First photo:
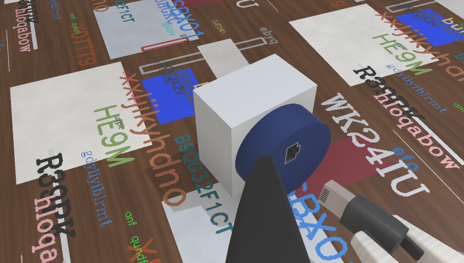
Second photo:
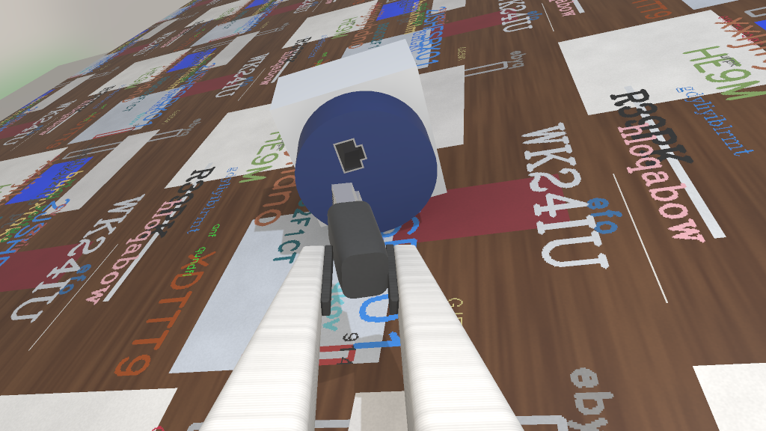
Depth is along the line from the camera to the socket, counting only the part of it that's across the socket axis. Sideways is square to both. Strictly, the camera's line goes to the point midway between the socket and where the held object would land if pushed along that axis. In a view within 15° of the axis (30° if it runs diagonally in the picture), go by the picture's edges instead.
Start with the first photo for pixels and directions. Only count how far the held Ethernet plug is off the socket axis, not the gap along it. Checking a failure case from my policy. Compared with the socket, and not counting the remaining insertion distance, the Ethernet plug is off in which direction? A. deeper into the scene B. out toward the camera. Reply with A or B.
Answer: B

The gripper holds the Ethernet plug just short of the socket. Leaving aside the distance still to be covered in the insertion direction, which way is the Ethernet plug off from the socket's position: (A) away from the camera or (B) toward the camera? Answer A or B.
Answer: B

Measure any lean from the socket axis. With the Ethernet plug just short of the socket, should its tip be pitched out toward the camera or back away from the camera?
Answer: Back away from the camera

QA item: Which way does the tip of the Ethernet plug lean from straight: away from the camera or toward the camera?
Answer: The tip leans 4° toward the camera.

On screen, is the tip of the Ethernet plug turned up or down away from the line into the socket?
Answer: down

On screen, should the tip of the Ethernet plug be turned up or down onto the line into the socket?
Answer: up

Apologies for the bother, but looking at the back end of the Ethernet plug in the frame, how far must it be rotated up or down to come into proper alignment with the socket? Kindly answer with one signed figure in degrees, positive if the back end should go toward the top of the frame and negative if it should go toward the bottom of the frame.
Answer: -7°

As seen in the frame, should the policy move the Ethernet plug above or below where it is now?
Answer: Above

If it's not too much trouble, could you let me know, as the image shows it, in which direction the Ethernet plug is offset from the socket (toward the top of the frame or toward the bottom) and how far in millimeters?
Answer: Toward the bottom of the frame, 2.4 mm
